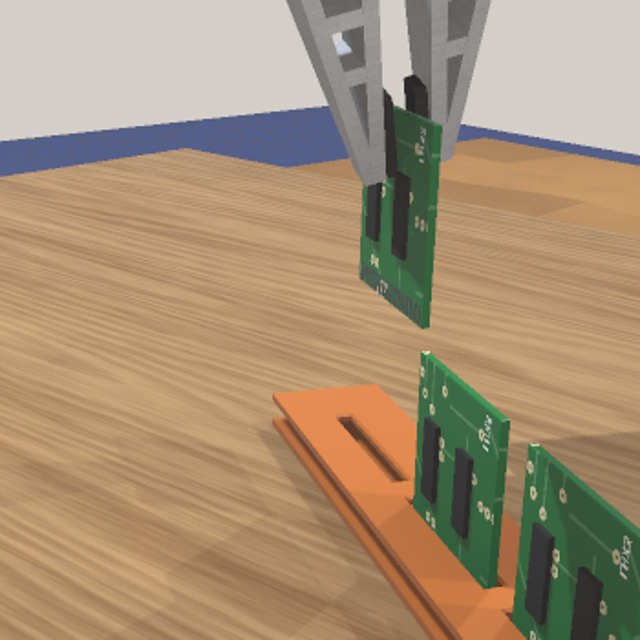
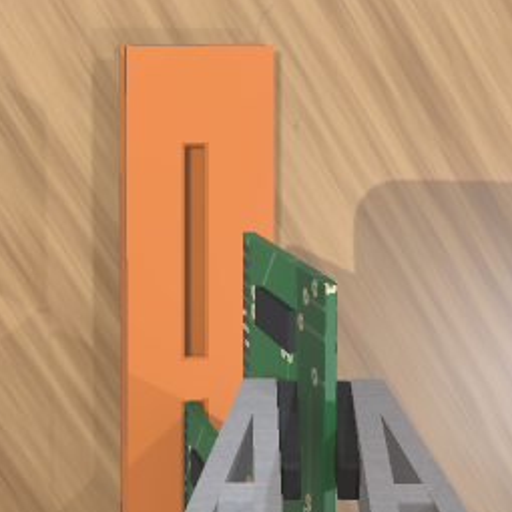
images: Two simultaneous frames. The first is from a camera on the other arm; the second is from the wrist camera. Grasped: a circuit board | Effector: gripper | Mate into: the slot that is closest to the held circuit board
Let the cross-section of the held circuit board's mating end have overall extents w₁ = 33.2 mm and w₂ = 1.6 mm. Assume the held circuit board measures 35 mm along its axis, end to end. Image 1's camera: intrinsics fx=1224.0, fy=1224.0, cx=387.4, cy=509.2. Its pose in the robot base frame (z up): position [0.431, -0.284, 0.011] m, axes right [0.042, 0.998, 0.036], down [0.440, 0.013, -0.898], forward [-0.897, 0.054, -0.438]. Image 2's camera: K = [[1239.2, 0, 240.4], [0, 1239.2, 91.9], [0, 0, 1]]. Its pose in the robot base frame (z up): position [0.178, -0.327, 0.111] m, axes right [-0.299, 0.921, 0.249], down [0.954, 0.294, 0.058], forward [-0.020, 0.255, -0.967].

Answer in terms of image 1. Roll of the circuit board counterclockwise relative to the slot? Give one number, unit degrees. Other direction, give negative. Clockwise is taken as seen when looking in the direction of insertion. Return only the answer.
0
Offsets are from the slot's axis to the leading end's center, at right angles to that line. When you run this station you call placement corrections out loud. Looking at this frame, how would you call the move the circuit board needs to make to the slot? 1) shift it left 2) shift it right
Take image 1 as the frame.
1
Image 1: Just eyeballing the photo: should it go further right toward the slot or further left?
It should go further left.
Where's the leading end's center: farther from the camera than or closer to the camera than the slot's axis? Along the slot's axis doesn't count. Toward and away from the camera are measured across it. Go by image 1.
closer
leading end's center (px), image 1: (392, 302)
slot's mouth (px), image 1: (370, 445)
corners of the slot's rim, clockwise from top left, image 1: (335, 415), (351, 414), (409, 479), (392, 481)
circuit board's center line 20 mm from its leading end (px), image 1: (397, 194)
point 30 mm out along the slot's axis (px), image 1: (375, 302)
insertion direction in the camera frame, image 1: [-0.04, 0.90, 0.44]
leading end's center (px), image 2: (247, 349)
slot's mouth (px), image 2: (195, 252)
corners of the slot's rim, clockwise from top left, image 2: (185, 145), (205, 145), (205, 356), (184, 358)
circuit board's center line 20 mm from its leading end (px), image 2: (291, 391)
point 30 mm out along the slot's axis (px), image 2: (240, 291)
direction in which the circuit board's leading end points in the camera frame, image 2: [-0.26, -0.06, 0.96]
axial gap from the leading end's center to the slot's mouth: 32 mm
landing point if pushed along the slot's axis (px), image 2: (197, 299)
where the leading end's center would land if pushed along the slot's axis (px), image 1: (386, 460)
